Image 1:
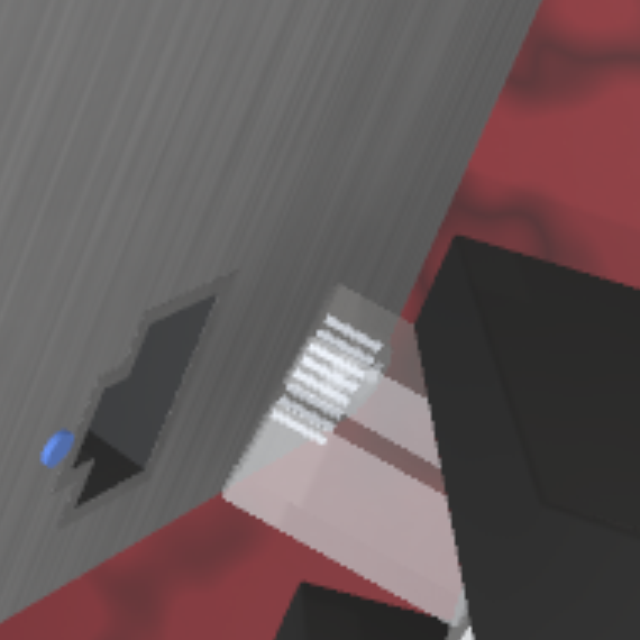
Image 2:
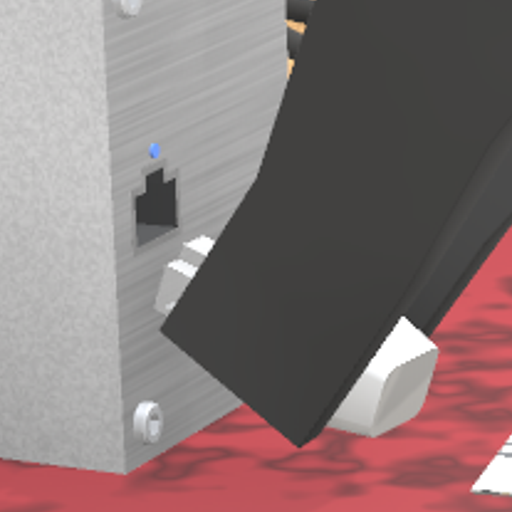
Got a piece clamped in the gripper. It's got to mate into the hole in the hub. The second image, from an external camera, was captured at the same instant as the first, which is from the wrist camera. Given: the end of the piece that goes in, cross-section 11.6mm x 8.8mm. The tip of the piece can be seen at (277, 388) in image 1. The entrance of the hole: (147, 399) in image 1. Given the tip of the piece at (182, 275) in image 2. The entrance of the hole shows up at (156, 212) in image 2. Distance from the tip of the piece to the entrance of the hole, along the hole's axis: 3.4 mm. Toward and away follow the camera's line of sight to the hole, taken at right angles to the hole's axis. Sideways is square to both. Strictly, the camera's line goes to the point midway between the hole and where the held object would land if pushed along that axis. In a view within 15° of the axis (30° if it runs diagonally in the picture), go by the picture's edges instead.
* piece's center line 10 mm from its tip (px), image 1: (436, 476)
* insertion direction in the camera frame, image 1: [-0.80, -0.48, 0.36]
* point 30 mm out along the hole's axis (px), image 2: (367, 231)
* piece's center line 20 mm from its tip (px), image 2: (309, 342)
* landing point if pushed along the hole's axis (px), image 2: (159, 273)
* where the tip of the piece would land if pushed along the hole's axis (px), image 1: (230, 356)

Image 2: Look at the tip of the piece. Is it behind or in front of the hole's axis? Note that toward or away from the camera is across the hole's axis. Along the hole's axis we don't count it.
behind

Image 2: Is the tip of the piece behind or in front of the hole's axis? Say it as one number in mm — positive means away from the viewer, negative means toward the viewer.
+2.4

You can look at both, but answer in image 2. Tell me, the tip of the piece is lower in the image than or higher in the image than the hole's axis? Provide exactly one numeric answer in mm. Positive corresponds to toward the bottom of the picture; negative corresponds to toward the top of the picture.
+8.0

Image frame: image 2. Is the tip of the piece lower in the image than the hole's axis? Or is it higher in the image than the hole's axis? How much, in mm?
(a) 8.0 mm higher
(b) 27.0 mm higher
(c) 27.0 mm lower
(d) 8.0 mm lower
d

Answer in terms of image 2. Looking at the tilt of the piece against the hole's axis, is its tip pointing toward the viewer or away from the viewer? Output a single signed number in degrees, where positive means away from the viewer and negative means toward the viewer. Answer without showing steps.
0

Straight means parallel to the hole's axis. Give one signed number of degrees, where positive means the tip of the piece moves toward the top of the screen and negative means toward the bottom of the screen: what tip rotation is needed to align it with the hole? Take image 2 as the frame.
-20

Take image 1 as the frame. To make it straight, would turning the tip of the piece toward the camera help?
No

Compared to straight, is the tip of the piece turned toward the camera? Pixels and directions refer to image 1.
Yes
